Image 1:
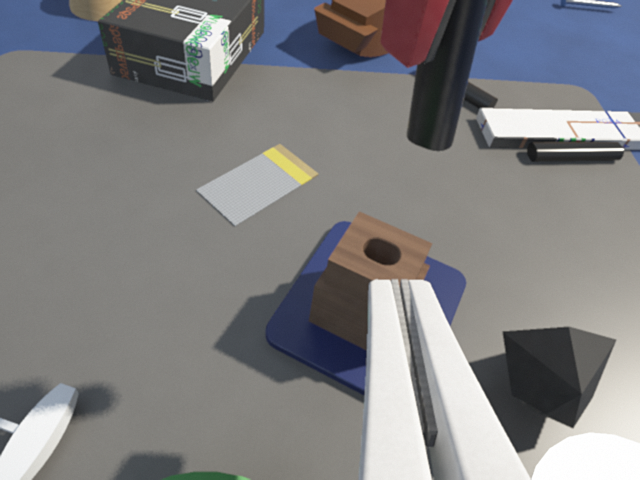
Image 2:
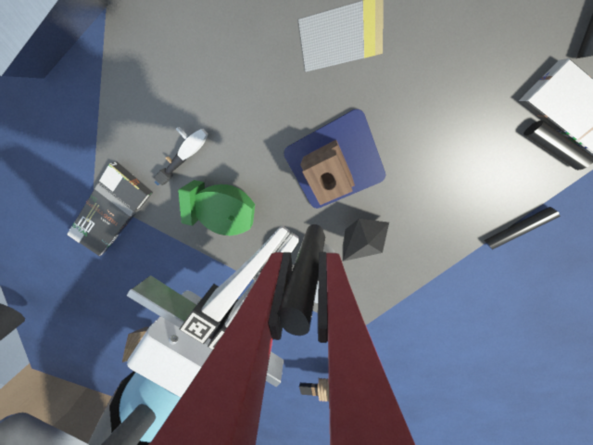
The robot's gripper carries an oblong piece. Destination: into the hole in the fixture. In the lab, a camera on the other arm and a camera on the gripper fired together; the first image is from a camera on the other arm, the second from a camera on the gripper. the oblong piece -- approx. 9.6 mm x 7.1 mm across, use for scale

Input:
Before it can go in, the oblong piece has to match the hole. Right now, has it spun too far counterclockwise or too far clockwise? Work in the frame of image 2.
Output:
clockwise
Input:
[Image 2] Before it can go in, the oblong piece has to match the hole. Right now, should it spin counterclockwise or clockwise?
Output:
counterclockwise
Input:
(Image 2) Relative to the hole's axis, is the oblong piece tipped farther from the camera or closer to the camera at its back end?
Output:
Closer
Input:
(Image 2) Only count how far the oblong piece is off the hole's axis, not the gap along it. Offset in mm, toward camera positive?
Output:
-6 mm
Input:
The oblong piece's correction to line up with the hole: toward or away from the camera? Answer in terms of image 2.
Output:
Toward
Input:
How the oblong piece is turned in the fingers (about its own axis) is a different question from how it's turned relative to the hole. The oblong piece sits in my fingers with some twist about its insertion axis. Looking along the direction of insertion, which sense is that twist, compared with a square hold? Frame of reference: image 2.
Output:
Counterclockwise
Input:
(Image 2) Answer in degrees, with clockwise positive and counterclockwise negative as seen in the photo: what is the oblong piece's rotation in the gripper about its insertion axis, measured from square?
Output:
-19°
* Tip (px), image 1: [429, 137]
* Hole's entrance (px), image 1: [381, 251]
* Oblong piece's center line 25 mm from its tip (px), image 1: [453, 17]
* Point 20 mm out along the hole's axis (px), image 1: [396, 203]
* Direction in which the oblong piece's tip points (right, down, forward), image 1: [0.01, 0.65, 0.76]
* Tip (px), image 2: [315, 234]
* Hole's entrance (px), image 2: [327, 181]
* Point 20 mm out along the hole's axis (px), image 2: [327, 194]
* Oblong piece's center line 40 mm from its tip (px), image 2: [296, 310]
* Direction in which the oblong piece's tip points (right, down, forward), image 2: [0.20, -0.43, 0.88]
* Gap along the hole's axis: 4.8 cm
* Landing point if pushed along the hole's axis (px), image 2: [319, 191]
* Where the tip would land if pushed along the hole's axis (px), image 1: [383, 273]
